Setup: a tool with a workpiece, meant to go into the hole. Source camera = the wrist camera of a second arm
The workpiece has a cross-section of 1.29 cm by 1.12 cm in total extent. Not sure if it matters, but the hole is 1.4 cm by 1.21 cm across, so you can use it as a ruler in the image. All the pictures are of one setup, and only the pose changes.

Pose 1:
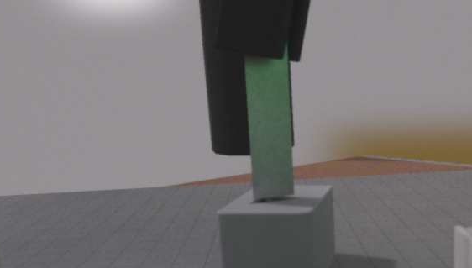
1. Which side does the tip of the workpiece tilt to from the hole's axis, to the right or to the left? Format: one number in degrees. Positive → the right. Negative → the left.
0.0

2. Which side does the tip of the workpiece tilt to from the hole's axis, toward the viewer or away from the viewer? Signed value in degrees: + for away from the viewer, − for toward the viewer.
0.0

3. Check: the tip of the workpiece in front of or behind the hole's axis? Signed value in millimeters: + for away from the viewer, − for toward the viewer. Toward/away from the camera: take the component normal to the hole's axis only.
0.0
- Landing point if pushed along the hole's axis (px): (271, 198)

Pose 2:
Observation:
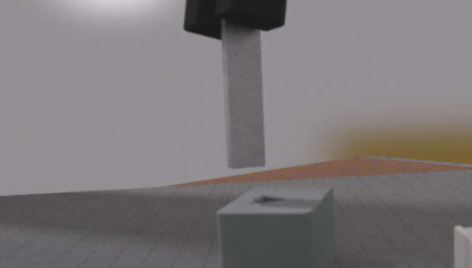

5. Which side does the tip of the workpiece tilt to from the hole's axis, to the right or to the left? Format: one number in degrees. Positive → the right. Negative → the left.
-1.2

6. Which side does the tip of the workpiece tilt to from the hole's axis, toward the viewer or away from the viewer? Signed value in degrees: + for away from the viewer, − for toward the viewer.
-4.4

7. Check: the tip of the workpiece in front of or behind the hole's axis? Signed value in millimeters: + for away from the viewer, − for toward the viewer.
+2.0
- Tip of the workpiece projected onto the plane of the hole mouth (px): (243, 199)

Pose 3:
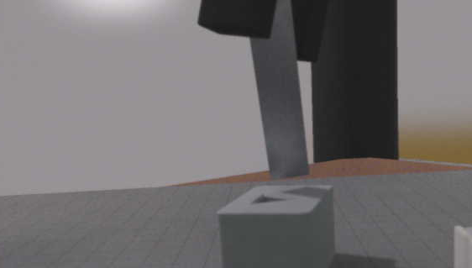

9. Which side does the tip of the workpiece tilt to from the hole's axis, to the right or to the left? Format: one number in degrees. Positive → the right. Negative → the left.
+4.2

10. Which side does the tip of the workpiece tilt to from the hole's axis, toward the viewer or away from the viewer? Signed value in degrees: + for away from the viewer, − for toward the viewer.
+20.3

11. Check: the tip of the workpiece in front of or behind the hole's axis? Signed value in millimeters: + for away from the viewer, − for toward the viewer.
+15.7
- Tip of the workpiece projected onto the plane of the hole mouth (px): (289, 188)

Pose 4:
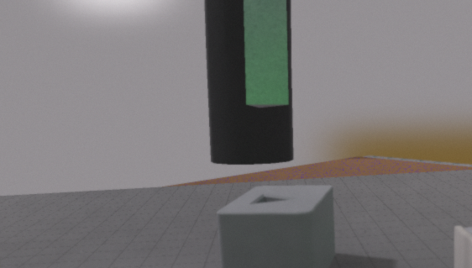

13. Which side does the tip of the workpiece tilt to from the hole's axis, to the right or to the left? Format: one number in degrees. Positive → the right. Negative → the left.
-1.9

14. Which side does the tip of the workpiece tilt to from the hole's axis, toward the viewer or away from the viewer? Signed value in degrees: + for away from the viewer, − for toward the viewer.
-6.7

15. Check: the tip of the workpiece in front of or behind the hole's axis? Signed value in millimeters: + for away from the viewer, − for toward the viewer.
+2.3
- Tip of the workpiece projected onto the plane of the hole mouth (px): (270, 197)

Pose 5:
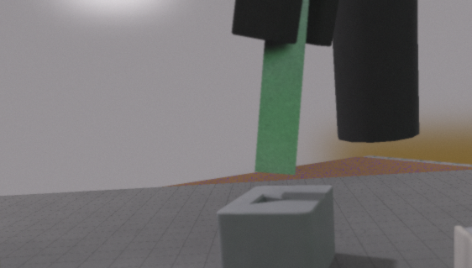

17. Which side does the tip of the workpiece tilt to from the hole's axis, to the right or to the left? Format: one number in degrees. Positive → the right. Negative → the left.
-7.7

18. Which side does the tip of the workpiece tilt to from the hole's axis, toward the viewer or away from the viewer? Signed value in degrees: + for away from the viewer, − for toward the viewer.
-8.7

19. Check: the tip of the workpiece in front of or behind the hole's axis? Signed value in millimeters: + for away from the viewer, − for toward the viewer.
+6.0
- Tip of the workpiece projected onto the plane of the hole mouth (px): (274, 195)

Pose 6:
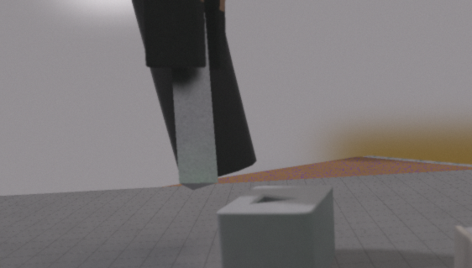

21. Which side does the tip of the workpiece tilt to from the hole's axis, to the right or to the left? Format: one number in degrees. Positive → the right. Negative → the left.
+0.7

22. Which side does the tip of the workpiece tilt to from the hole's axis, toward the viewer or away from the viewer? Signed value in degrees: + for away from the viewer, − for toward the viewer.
-21.3

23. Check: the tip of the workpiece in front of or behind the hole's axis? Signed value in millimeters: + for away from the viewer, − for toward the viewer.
+18.2
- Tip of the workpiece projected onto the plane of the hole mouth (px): (197, 193)

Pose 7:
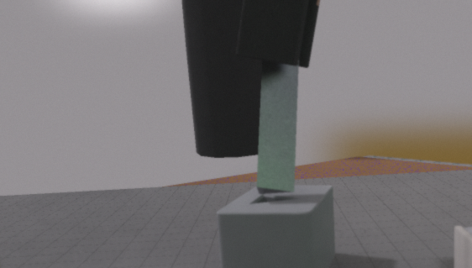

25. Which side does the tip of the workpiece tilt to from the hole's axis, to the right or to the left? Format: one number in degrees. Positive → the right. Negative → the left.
-5.6

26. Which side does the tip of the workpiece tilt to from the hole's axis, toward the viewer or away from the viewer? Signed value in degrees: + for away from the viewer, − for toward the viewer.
-20.1

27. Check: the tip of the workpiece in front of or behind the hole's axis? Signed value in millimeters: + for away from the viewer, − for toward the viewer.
-0.2
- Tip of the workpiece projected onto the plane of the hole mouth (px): (270, 198)

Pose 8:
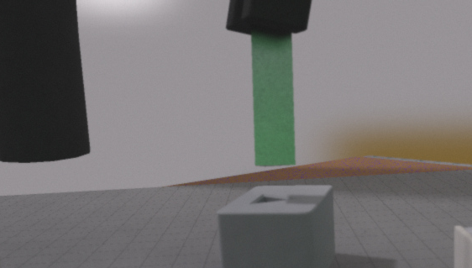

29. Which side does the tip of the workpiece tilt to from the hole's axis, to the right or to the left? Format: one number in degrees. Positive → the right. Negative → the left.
-1.6

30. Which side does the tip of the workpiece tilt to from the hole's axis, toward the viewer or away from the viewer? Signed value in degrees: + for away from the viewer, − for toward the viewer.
-9.3

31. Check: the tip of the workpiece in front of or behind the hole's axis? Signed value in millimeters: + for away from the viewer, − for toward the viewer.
+2.3
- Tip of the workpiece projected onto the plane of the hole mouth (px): (273, 197)
